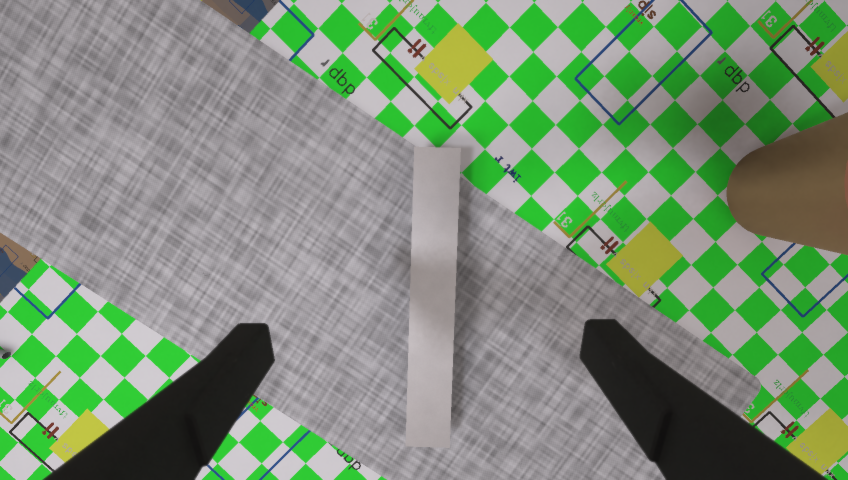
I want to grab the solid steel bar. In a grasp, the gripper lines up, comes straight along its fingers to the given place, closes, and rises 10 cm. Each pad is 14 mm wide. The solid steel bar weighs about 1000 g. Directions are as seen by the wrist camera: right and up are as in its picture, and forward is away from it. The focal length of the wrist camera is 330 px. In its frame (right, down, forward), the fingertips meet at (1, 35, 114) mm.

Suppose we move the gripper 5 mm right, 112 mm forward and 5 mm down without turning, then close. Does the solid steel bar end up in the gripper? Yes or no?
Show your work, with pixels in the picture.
Open fingertips: (354, 298) and (510, 296)
Their height above the table: 8 mm
Way in: clear.
The fingers overlap it by 19 mm from their tips.
Width at the pads: 29 mm
Once gripped, the pads press on it head-on.
Weight: about 1000 g
Center of mass: (432, 296)
The pads can hold that.
Answer: Yes

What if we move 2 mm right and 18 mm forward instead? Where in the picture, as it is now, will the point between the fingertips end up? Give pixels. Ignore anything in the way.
(431, 327)

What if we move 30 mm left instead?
(339, 342)

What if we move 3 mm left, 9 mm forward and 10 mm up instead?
(419, 306)

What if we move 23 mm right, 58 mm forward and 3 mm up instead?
(470, 302)

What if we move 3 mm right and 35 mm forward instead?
(433, 317)

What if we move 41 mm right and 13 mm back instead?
(562, 354)

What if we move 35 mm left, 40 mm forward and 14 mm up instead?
(350, 284)

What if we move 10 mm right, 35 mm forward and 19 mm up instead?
(447, 275)
